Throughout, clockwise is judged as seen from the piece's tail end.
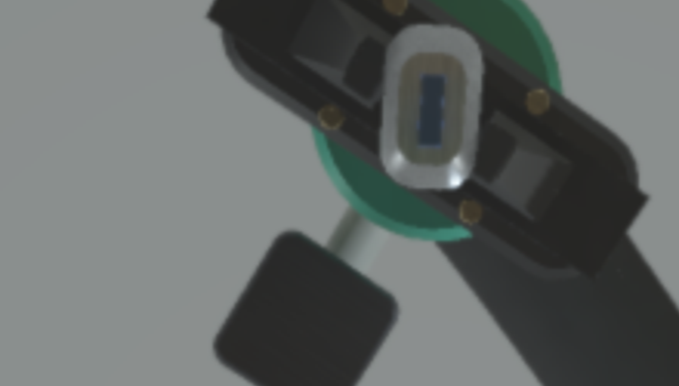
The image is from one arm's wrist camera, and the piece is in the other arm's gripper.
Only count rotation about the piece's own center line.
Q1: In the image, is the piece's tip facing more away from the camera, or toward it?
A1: Toward
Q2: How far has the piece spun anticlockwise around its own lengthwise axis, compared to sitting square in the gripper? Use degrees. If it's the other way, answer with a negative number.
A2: -29
